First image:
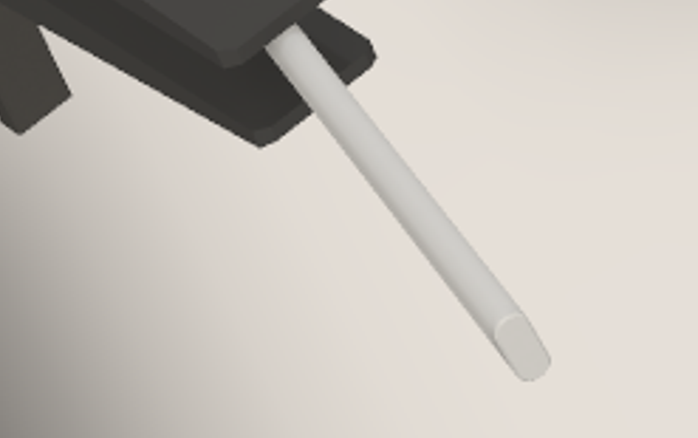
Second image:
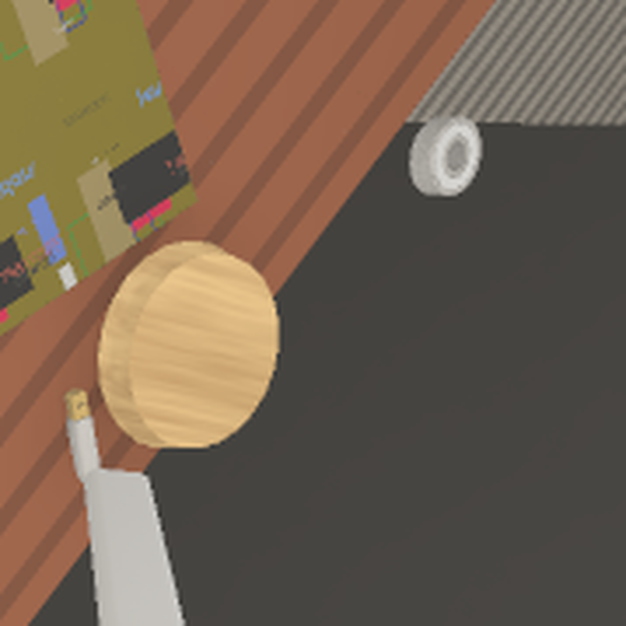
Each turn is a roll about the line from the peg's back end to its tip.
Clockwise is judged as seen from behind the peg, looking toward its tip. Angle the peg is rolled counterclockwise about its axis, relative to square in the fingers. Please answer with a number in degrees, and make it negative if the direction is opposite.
-6

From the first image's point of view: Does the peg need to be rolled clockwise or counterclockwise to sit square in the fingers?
Clockwise
